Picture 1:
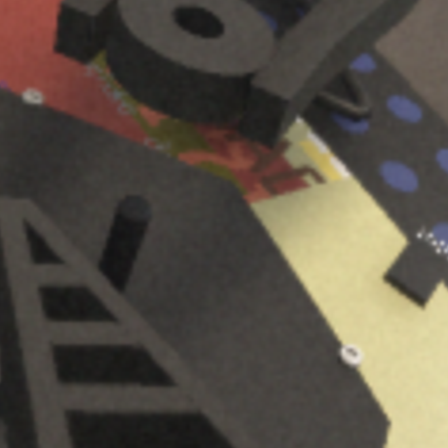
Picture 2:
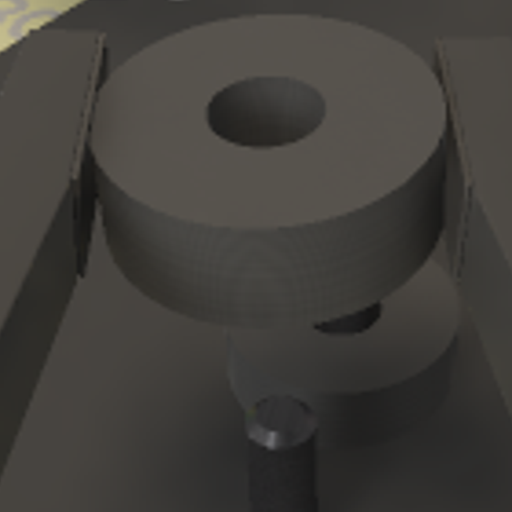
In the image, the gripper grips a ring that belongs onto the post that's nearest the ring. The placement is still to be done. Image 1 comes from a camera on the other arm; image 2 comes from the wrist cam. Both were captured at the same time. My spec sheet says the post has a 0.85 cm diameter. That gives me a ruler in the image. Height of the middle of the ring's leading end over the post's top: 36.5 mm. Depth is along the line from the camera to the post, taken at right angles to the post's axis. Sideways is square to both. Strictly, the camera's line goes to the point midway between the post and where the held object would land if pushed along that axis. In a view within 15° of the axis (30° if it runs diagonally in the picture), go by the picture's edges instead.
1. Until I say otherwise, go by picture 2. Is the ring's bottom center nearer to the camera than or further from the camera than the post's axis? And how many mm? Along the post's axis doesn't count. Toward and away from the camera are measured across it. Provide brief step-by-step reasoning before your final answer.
Picture 2: bottom at x=274, y=211, post at x=280, y=414
Picture 1: bottom at x=181, y=71, post at x=136, y=203
Let g be the gap along the axis, d the offset away from picture 2's camera, and s the offset to the right in picture 2
s ≈ 0.2 mm
In picture 2 it looks 21.0 mm out along the axis: 0.64 g + 0.77 d = 21.0
In picture 1 it looks 29.5 mm out along the axis: 0.75 g - 0.65 d + 0.15 s = 29.5
Solving: g = 36.6 mm, d = -3.1 mm
Answer: 3.1 mm nearer
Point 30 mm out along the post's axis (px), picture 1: x=169, y=103
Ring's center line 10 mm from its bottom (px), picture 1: x=194, y=33
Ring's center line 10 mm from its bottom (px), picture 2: x=268, y=135
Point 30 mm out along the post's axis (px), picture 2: x=273, y=236
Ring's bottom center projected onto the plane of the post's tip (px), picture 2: x=282, y=435
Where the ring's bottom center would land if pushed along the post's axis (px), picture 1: x=141, y=195

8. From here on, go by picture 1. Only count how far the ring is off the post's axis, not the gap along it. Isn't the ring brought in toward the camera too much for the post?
No
